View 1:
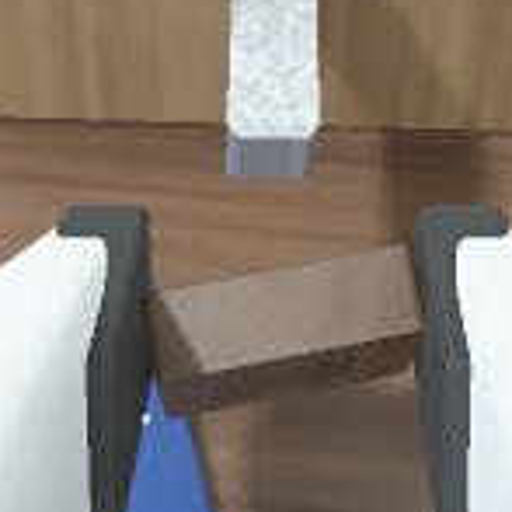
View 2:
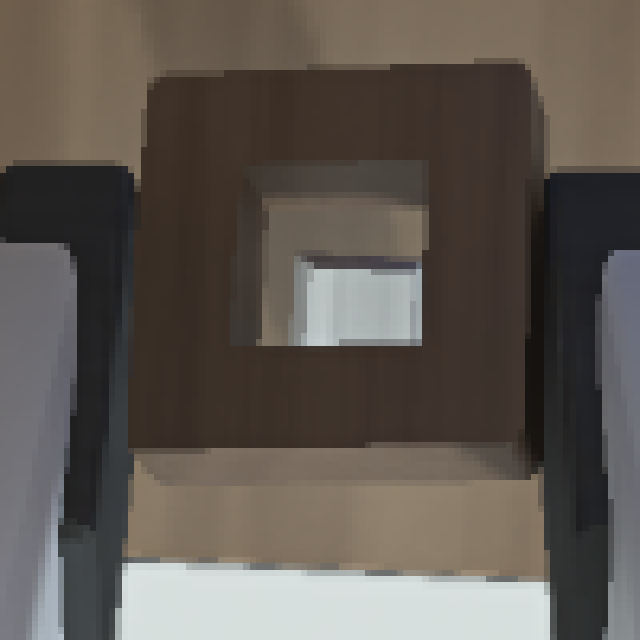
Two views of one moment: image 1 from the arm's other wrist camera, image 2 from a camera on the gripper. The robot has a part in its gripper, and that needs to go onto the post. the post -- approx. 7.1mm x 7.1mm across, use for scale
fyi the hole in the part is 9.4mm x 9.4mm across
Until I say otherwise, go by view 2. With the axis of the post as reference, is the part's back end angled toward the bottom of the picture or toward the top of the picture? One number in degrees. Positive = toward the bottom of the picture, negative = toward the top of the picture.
-19

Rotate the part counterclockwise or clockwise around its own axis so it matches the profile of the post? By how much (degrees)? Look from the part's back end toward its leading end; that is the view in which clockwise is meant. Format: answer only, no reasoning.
3 deg clockwise

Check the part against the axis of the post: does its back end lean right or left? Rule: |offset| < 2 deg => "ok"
Left

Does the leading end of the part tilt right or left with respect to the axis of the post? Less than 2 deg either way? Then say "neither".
Right

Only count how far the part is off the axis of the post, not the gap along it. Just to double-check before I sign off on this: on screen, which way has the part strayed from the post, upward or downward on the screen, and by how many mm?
Upward, 1.3 mm

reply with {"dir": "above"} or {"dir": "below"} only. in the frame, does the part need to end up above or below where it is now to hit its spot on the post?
{"dir": "below"}
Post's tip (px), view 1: x=271, y=157
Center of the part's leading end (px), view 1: x=273, y=294
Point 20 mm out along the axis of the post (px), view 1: x=268, y=383
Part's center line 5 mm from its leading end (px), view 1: x=286, y=358
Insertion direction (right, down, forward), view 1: [0.00, -0.78, 0.63]
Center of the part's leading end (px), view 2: x=354, y=296
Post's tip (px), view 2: x=358, y=321
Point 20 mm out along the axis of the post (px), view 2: x=360, y=322
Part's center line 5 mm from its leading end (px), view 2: x=334, y=262
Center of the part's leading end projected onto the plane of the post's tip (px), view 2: x=353, y=297
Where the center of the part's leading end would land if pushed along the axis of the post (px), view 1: x=275, y=167

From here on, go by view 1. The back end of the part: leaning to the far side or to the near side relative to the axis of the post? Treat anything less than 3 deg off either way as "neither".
Far side

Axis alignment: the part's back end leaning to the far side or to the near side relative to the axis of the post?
Far side
